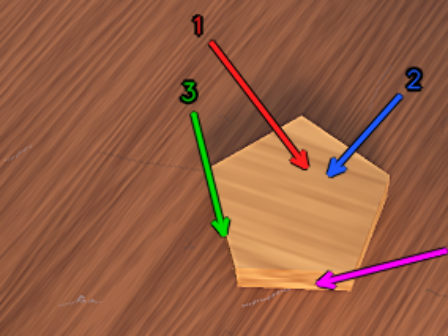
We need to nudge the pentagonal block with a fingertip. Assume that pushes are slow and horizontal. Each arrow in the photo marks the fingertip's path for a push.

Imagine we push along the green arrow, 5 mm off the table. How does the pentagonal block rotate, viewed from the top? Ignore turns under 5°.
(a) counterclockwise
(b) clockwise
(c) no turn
a
